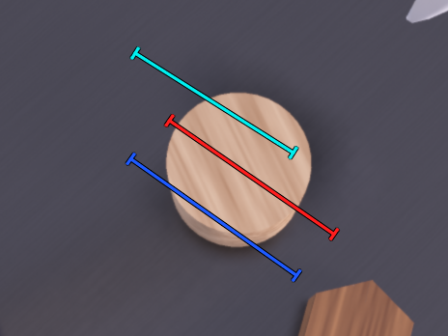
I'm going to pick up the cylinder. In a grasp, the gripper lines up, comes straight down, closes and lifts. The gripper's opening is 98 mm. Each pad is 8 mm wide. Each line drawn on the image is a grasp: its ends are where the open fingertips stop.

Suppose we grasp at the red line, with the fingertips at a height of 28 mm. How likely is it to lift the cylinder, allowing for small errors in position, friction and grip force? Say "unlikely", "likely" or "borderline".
likely
